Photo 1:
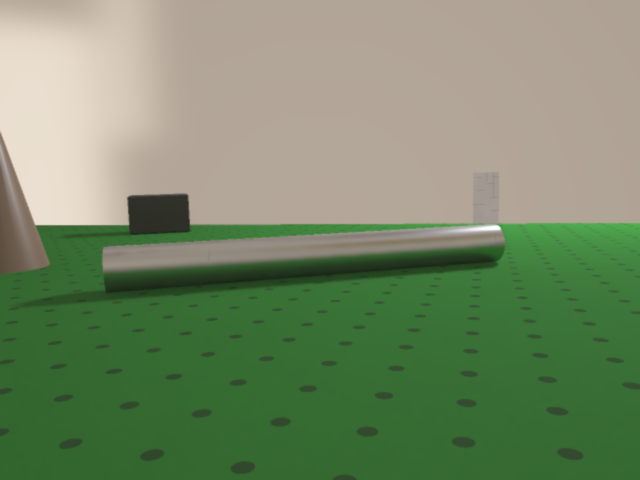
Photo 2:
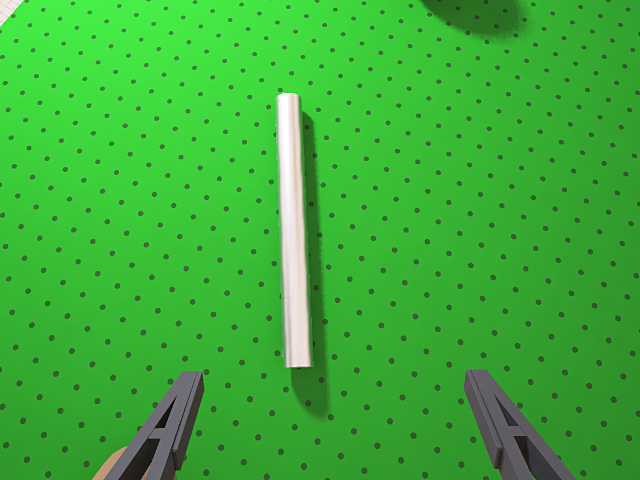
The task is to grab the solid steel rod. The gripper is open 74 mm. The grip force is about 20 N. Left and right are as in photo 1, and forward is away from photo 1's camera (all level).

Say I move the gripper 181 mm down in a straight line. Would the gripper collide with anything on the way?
No.
